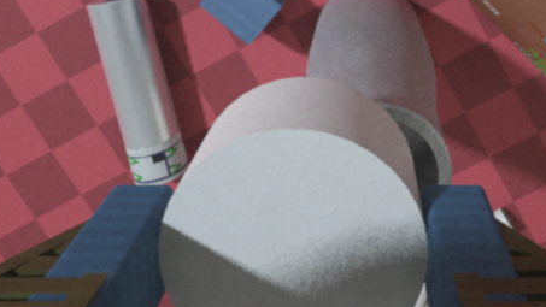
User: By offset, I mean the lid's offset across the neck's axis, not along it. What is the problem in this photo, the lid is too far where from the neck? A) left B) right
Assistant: A
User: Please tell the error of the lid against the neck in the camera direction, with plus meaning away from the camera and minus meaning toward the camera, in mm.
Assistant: -5.1 mm
